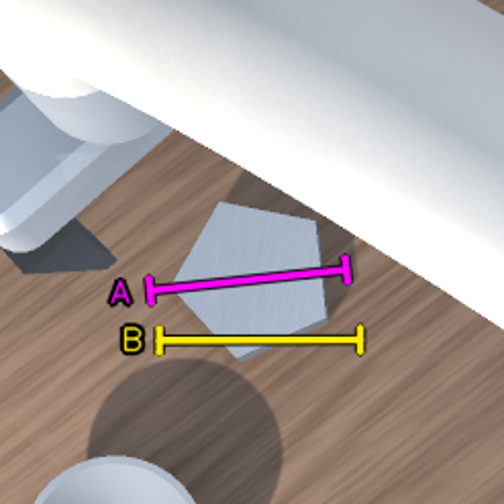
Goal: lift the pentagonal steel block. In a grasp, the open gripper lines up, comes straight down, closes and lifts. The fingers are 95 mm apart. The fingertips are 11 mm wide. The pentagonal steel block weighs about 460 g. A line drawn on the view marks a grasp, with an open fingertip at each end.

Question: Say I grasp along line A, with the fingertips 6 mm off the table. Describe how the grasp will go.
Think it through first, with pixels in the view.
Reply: Open fingertips: [150, 290] and [346, 269]
Way in: clear.
The fingers overlap it by 10 mm from their tips.
Width at the pads: 71 mm
Once gripped, the pads press on it head-on.
Weight: about 460 g
Center of mass: [255, 279], 4 mm horizontally from the middle of where it's gripped
The pads can hold that.
Answer: It's held firmly, and lifts cleanly.
